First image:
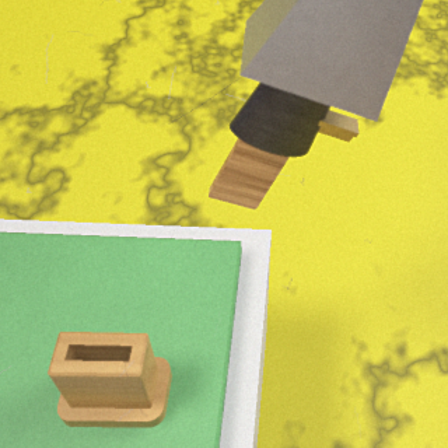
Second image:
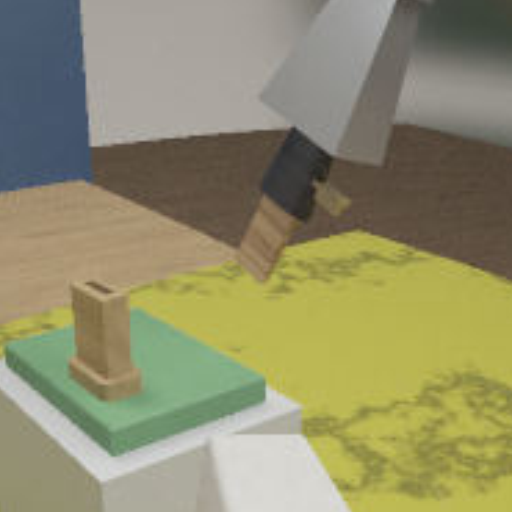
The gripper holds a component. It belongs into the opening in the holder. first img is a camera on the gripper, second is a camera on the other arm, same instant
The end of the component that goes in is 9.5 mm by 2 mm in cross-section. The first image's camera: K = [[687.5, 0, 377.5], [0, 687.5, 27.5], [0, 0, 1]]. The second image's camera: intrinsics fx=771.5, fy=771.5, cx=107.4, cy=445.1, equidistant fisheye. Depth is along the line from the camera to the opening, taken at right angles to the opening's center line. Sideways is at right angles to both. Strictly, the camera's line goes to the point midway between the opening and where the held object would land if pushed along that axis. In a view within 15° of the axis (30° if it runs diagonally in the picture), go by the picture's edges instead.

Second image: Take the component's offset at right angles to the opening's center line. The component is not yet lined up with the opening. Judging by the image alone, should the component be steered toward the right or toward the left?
Toward the left

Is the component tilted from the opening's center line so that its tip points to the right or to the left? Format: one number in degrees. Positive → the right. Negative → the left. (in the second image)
-22

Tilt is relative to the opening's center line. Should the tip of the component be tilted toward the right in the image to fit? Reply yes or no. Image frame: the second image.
yes

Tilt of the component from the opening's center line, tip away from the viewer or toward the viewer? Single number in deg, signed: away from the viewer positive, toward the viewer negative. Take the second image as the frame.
12

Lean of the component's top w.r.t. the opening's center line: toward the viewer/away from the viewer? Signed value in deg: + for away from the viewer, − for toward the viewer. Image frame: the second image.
-12
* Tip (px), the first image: (232, 199)
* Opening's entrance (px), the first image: (98, 353)
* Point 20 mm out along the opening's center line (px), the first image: (76, 304)
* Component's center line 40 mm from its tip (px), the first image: (325, 45)
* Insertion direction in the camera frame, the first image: [-0.13, 0.68, 0.72]
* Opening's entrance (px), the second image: (98, 287)
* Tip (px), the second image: (250, 271)
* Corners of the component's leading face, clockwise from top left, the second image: (235, 259), (241, 259), (265, 284), (259, 284)
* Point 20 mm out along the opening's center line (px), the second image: (92, 196)
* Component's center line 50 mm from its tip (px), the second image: (352, 60)
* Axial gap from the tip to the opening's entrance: 0.0028 m
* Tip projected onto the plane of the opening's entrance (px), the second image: (250, 283)
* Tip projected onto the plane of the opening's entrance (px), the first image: (232, 207)
